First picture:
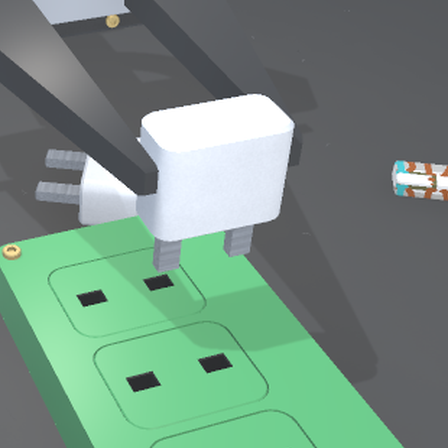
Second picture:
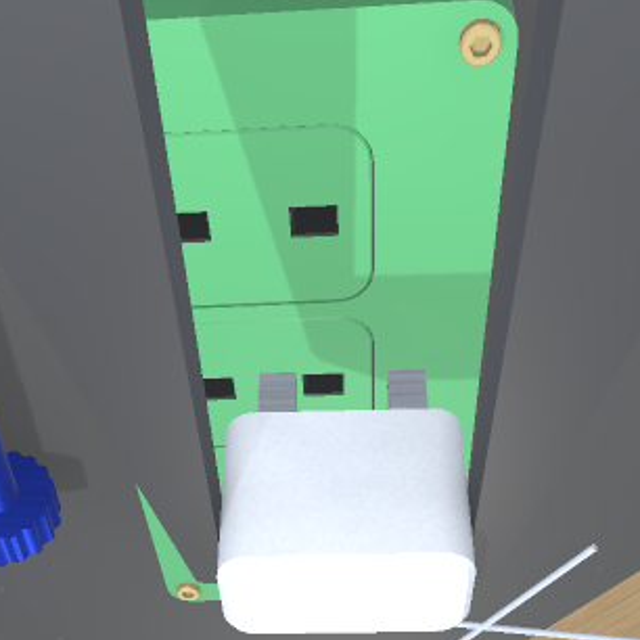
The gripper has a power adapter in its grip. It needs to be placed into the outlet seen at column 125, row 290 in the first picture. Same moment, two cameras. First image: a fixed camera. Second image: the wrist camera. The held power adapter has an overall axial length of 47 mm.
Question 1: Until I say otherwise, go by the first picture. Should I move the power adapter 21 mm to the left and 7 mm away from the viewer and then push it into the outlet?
Yes. It's already straight, so go ahead.
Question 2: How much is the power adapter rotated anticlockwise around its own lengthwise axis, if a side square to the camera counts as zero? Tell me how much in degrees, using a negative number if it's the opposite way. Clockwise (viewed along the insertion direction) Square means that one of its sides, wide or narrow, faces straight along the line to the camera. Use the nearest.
30
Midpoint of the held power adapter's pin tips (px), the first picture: (201, 259)
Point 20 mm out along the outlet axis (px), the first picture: (129, 238)
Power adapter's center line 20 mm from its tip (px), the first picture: (207, 203)
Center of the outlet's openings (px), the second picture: (249, 224)
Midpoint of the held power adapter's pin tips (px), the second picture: (342, 377)
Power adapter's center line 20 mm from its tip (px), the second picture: (343, 465)
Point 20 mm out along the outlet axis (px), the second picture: (245, 303)
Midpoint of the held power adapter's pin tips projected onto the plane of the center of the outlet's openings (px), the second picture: (340, 299)
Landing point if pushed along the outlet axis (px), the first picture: (194, 313)
